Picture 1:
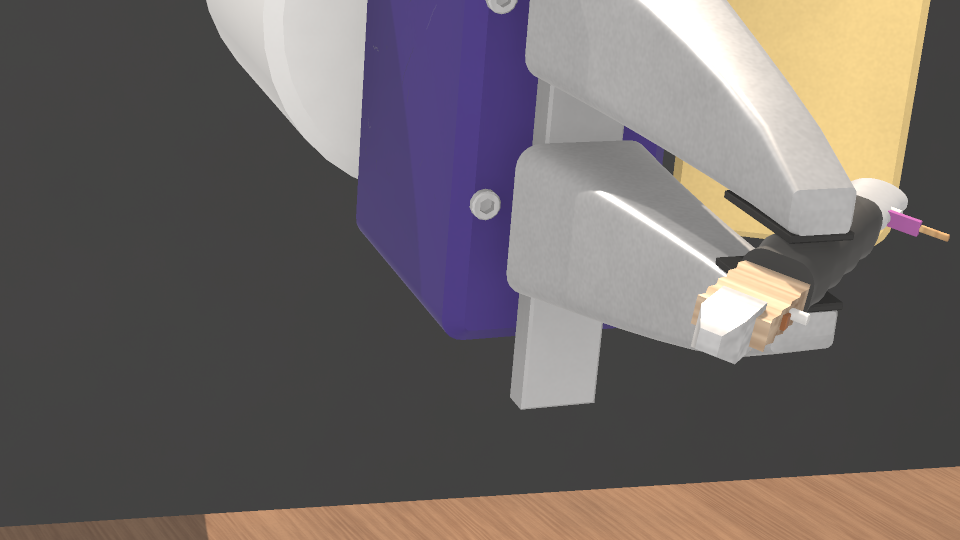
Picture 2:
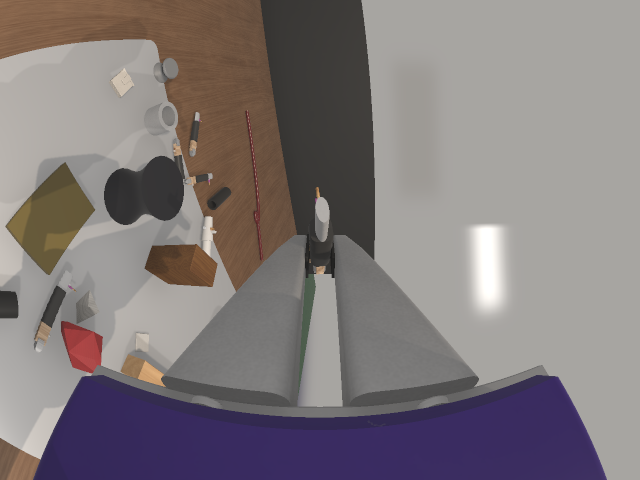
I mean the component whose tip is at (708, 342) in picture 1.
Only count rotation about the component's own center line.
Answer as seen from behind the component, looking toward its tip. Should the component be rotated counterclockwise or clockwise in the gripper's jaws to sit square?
Clockwise
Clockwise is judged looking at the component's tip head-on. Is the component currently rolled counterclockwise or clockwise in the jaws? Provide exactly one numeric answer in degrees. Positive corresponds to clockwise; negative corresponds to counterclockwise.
7
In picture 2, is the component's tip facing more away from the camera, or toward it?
Away
